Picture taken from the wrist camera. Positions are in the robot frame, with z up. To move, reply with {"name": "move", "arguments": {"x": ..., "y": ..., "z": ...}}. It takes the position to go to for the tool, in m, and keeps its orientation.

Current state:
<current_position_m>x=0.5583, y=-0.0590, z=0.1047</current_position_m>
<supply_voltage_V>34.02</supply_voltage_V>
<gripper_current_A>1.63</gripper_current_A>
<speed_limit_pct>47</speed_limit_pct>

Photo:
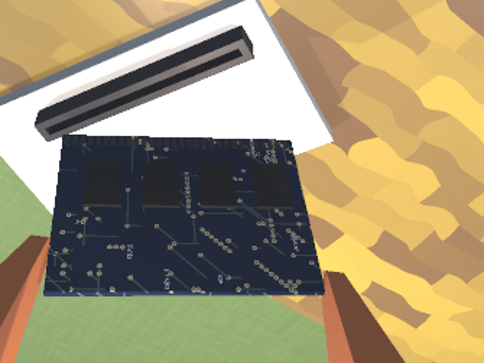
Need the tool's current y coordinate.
-0.0590 m
